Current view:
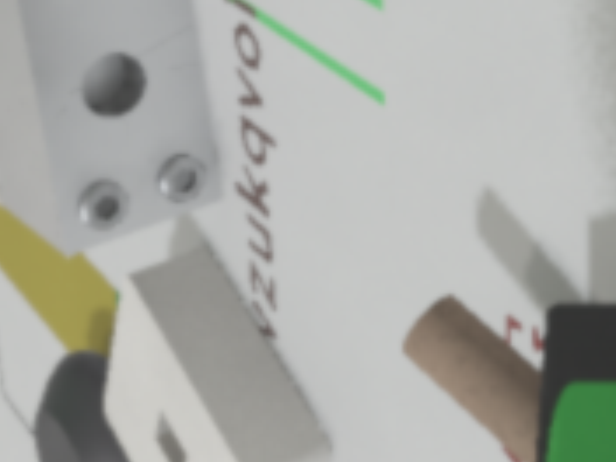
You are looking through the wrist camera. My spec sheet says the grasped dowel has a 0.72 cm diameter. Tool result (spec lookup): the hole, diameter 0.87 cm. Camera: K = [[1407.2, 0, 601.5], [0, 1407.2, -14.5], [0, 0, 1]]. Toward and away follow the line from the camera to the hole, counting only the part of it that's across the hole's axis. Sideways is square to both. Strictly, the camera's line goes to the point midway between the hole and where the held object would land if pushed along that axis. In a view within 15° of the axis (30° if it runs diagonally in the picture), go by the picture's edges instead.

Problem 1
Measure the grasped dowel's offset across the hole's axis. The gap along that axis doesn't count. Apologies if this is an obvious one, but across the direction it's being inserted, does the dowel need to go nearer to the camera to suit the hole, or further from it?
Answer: nearer
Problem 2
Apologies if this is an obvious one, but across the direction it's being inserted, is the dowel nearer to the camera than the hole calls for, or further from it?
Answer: further
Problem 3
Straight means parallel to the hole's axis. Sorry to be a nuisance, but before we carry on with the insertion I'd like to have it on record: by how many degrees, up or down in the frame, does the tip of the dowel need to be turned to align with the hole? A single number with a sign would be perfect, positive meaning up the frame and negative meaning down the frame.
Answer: -10.6°
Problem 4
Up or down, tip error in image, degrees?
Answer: Up 10.6°
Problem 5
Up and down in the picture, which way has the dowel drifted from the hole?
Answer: Down
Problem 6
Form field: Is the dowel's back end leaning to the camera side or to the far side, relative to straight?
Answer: The back end leans 27.1° to the far side.
